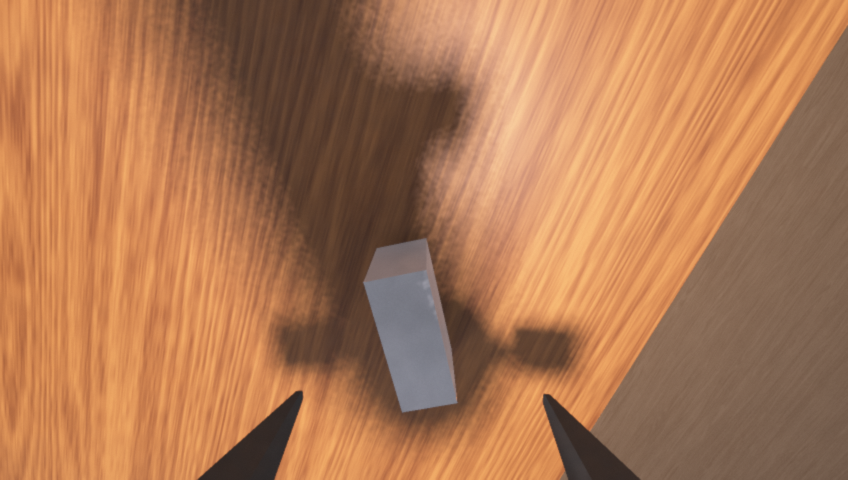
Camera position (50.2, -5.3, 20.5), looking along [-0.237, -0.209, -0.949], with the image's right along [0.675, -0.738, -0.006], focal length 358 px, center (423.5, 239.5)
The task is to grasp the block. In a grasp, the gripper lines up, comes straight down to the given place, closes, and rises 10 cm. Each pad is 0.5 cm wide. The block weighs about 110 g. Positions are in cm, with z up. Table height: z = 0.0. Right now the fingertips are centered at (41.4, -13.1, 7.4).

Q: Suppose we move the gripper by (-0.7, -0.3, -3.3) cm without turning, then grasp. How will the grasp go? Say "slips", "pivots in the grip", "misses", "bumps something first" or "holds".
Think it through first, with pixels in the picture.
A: Open fingertips: (319, 360) and (518, 363)
Their height above the table: 4.1 cm
Way in: clear.
The fingers overlap it by 0.7 cm from their tips.
Width at the pads: 3.2 cm
Once gripped, the pads press on it about 10° from head-on.
Weight: about 110 g
Center of mass: (414, 321), 1.6 cm horizontally from the middle of where it's gripped
The pads can hold that.
Answer: holds
